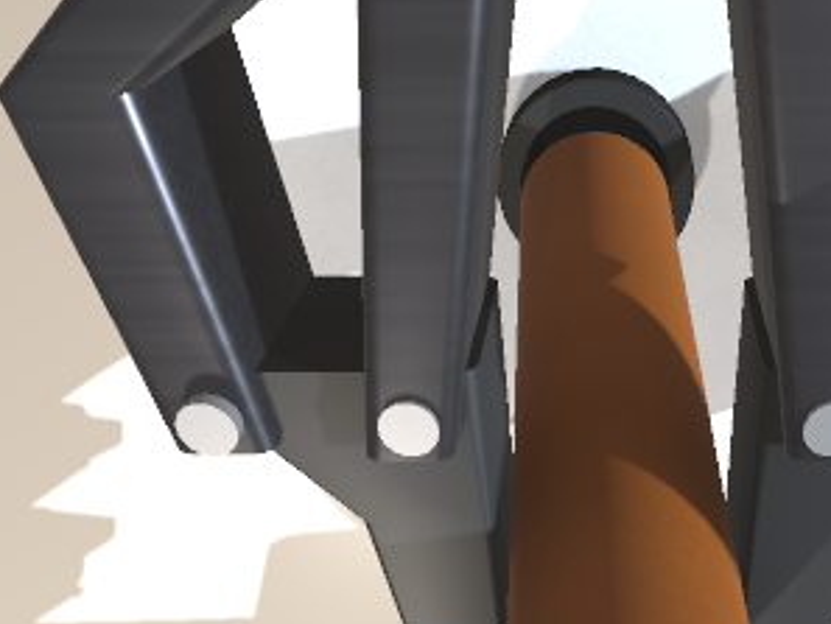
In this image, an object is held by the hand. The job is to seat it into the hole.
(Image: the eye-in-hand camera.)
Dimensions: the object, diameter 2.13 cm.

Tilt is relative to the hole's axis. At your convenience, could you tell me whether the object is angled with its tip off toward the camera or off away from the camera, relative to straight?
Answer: Toward
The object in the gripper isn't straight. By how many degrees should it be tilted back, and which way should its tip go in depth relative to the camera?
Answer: 7°, tip away from the camera
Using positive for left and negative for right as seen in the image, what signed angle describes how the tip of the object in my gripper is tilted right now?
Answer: 4°
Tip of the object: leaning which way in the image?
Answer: Left
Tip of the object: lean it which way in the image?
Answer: Right
